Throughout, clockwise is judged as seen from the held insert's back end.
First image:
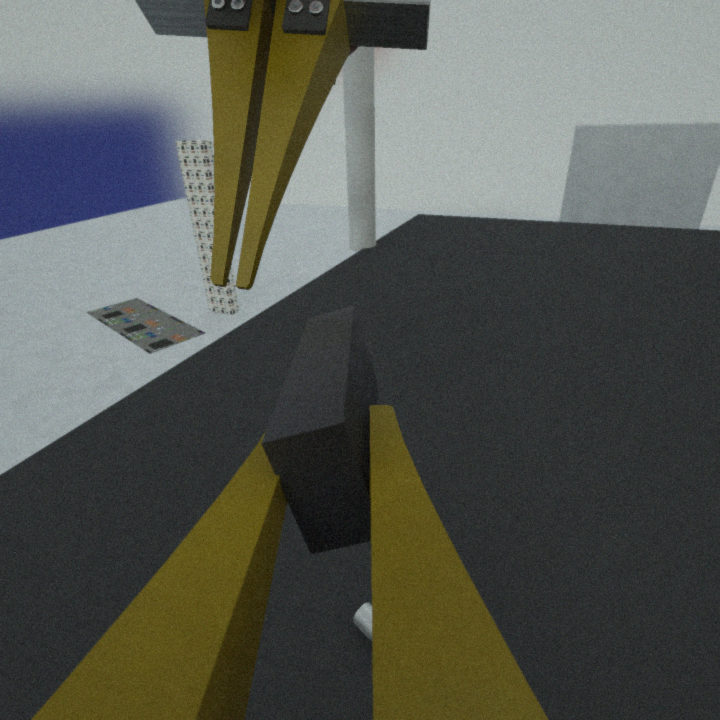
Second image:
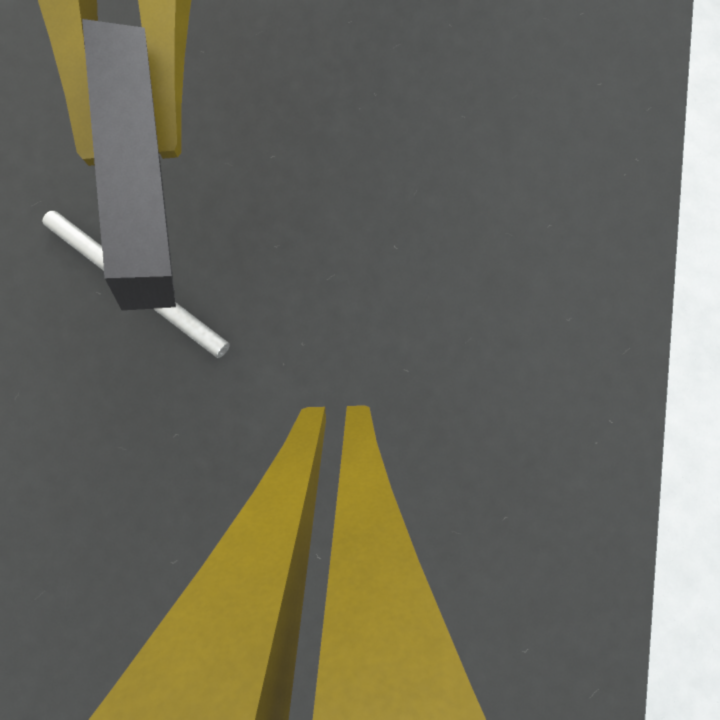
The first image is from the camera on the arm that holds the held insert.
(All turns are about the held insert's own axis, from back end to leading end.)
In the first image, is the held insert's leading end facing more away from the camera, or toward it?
away
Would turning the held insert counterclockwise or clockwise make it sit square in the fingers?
clockwise
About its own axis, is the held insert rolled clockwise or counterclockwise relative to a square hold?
counterclockwise
